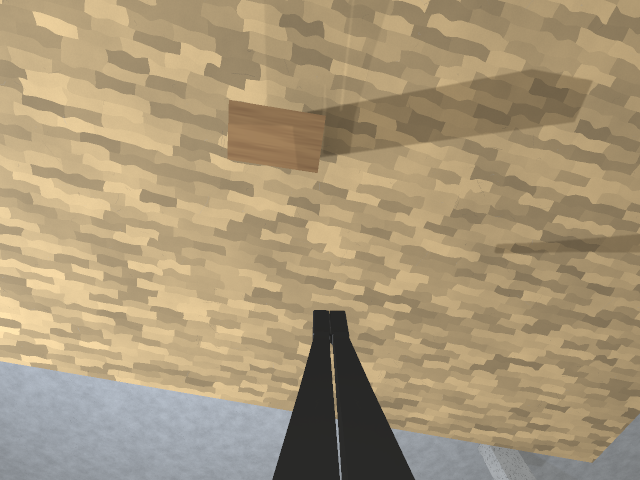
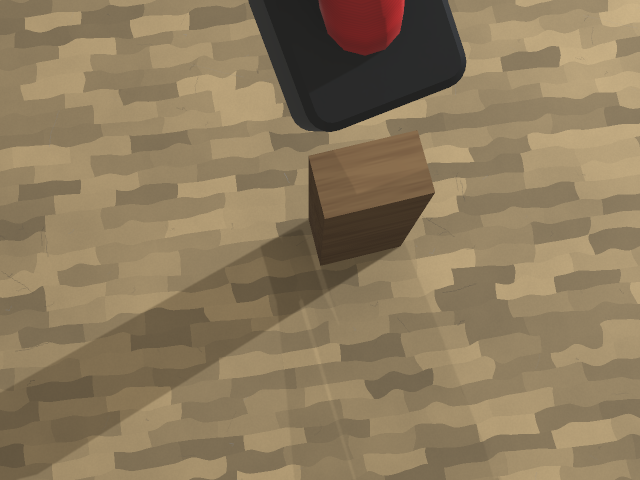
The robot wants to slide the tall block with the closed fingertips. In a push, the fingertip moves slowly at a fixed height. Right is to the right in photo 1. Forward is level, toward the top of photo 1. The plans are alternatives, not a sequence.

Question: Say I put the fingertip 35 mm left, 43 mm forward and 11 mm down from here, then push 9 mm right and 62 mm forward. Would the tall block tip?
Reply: Yes.

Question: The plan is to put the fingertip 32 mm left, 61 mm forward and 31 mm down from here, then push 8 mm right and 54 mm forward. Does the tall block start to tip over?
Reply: Yes.
